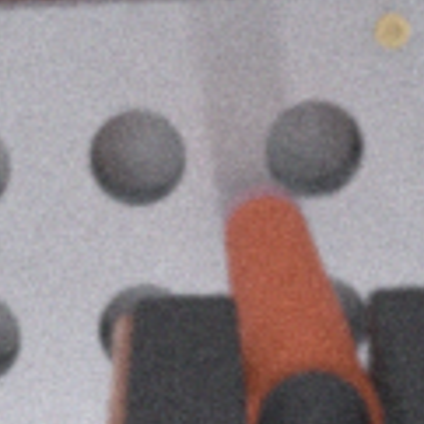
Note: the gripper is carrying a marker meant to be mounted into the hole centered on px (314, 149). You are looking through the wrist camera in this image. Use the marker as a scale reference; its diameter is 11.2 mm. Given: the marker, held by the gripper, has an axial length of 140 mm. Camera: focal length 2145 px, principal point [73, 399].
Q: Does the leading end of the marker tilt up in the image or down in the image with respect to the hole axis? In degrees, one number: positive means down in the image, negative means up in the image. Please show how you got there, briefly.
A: Leading end at [263, 224]
50 mm back along its center line: [278, 285]
If it were straight, that would be at [278, 285]
The difference has a component of 0.0 px up in the image
At about 8.72 px/mm, that's 0.0 / 8.72 = 0.0 mm
Its tail end leans asin(0.0 / 50) = 0° that way
Answer: 0
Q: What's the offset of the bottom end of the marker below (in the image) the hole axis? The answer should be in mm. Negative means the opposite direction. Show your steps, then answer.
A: Leading end at [263, 224], hole at [314, 149]
Gap along the axis ≈ 2.3 mm
Pushed straight in, it lands at [262, 222]
Its miss has a component of 73.5 px down in the image
Scale that way ≈ 7.31 px/mm
Offset = 73.5 / 7.31 = 10.1 mm
Answer: 10.1
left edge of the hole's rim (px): [265, 149]
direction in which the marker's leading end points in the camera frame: [0.05, -0.22, 0.97]
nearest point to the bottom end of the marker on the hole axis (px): [315, 151]
